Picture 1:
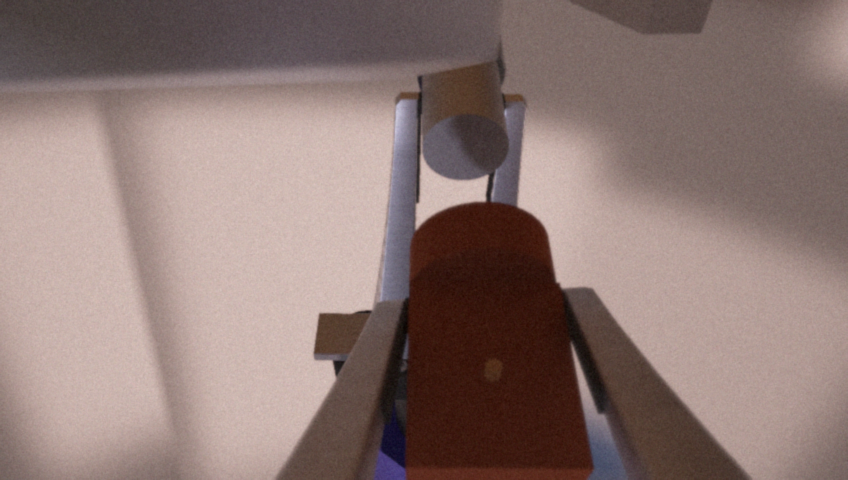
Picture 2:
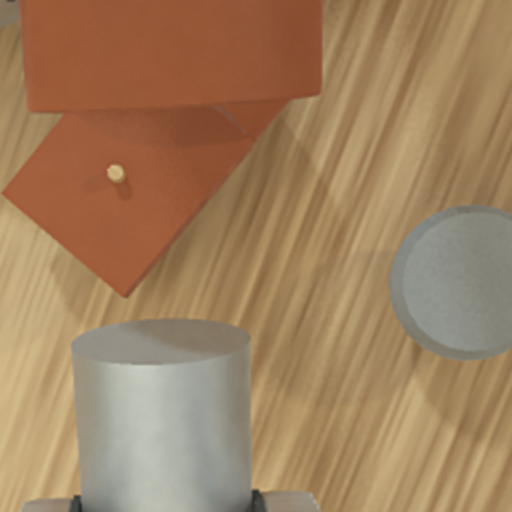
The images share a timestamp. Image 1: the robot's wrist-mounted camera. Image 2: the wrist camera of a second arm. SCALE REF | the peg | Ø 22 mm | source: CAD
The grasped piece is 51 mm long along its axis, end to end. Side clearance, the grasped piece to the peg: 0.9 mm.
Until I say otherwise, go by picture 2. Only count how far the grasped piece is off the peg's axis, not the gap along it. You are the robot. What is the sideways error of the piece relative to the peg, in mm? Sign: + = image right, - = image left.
+2 mm

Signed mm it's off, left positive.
-2 mm

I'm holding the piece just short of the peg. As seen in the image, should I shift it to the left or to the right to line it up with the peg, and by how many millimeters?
To the left, 2 mm

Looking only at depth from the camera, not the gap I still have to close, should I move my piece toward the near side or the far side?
Toward the far side.

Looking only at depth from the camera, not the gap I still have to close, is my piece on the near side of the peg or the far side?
It's on the near side.

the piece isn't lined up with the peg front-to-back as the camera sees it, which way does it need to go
back, away from the camera
